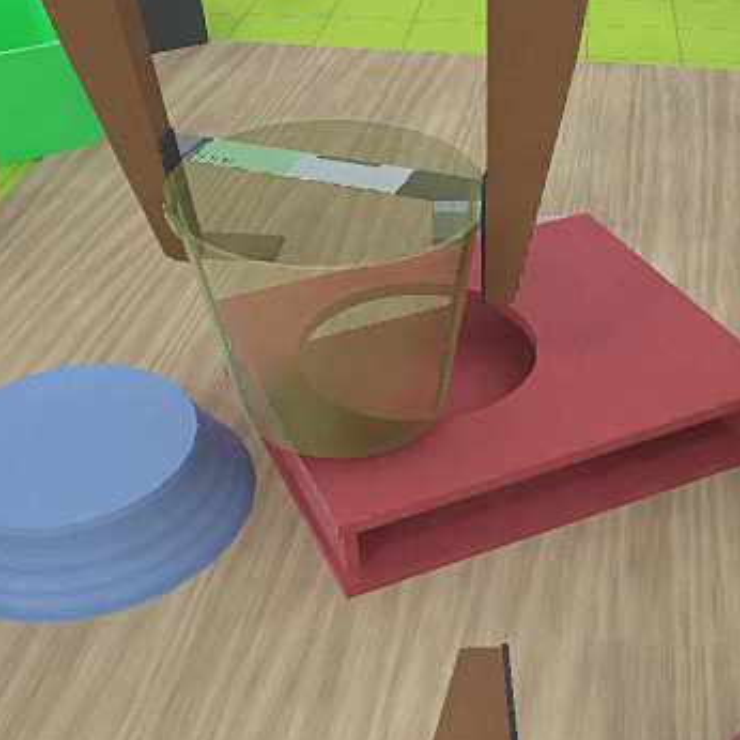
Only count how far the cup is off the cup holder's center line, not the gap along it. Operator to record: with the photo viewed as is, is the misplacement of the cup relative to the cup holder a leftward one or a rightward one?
Leftward
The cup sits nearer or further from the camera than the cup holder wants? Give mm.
Nearer, 22.1 mm.
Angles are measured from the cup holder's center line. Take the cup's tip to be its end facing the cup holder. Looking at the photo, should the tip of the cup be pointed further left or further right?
It should be pointed further right.
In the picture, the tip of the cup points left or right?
left
